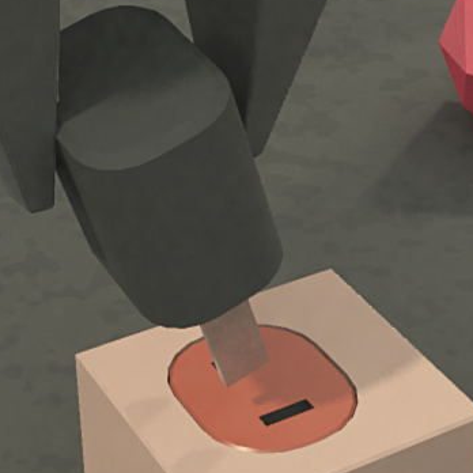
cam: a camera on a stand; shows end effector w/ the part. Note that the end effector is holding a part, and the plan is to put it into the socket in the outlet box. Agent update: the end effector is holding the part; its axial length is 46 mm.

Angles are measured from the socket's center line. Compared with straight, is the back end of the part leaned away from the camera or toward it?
Toward the camera
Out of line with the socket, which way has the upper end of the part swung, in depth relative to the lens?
Toward the lens
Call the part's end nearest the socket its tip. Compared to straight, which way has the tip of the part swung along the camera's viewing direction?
Away from the camera
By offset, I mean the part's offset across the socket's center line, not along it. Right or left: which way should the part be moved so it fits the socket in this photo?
right
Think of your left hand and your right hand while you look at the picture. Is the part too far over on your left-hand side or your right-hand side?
It's too far over on the left-hand side.
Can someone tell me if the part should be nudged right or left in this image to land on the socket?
It should be nudged right.
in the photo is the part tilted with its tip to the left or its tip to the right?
right
